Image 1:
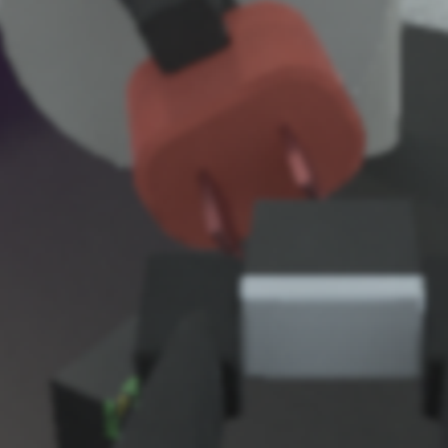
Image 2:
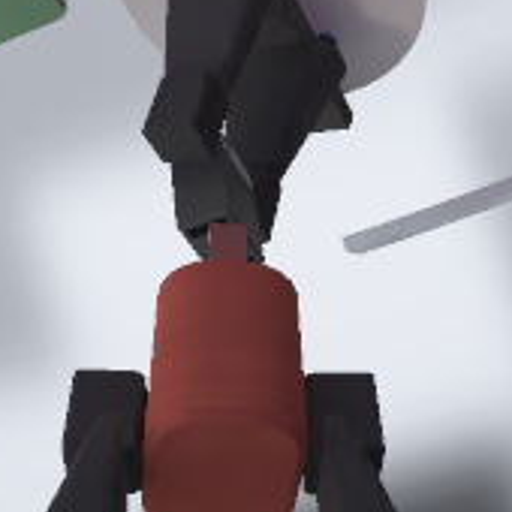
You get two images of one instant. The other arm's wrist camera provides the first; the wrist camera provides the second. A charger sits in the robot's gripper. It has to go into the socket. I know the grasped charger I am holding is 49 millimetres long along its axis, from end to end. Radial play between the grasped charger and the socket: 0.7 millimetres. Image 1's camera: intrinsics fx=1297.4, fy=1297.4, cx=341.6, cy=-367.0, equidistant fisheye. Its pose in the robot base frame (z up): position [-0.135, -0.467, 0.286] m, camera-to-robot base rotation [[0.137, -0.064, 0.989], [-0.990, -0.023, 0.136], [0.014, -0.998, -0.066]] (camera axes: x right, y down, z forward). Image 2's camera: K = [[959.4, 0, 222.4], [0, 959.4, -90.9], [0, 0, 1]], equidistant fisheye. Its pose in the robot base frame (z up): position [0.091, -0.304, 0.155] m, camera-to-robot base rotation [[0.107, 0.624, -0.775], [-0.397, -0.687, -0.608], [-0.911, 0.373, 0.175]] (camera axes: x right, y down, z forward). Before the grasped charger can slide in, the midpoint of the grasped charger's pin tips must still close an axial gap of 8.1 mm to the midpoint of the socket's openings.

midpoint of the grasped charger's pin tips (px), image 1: (272, 226)
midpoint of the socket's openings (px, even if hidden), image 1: (332, 235)
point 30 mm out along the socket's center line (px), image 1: (332, 140)
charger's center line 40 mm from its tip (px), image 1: (233, 102)
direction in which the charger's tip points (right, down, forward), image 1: [0.20, 0.05, -0.98]
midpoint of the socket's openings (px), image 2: (222, 247)
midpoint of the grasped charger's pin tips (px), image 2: (224, 254)
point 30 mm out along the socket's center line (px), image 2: (242, 384)
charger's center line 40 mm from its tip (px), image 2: (222, 436)
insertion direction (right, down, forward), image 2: [-0.11, -0.49, 0.86]
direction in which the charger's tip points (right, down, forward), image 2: [0.01, -0.36, 0.93]
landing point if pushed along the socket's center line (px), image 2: (220, 219)
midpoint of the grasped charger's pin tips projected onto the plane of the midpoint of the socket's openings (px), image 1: (269, 255)

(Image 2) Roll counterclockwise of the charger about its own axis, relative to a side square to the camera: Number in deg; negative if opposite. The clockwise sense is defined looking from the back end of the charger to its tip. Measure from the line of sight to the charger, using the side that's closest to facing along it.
-3.8

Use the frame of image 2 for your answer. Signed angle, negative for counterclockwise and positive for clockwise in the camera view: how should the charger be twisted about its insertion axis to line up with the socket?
-28.3°

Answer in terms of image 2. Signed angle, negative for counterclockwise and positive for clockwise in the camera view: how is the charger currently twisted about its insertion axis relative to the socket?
28.3°

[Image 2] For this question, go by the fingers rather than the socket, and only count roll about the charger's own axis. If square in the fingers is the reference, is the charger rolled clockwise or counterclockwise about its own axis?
clockwise

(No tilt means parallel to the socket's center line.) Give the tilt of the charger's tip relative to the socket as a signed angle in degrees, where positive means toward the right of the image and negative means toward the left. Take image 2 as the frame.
+5.7°

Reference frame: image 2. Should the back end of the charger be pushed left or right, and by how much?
Right, 5.7°

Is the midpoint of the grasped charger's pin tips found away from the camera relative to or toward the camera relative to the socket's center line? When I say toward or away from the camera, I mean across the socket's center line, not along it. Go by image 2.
toward

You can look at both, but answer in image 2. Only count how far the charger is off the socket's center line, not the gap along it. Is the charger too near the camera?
Yes

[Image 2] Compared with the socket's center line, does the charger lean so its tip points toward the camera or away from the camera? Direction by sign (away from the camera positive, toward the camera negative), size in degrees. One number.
+9.6

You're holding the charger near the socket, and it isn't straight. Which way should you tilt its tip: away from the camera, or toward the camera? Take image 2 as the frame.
toward

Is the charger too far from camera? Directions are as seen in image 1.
Yes

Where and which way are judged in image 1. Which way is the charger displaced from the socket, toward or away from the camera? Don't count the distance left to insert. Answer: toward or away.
away

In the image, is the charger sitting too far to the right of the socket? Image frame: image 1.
No

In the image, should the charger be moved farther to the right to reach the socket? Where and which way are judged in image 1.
Yes
